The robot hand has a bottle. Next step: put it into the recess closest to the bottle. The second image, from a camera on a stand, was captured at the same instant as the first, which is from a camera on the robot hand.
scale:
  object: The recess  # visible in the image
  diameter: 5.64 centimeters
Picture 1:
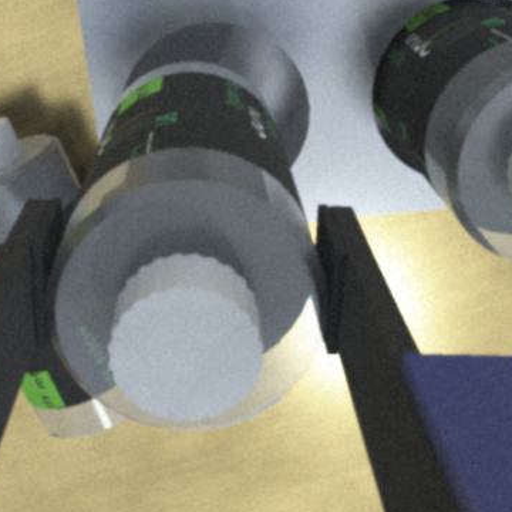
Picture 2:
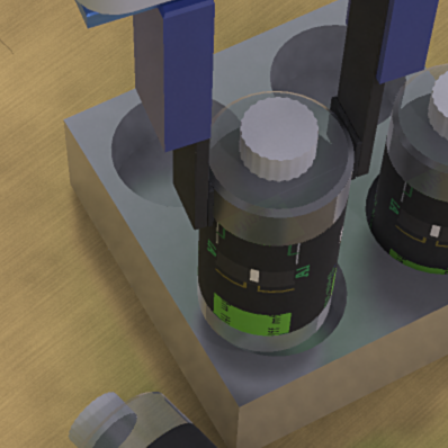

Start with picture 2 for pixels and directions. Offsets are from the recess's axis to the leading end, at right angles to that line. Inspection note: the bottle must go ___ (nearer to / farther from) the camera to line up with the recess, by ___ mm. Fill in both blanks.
Farther from, 8 mm

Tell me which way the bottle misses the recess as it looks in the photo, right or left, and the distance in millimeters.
Left, 3 millimeters

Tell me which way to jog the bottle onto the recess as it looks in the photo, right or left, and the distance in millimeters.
Right, 3 millimeters
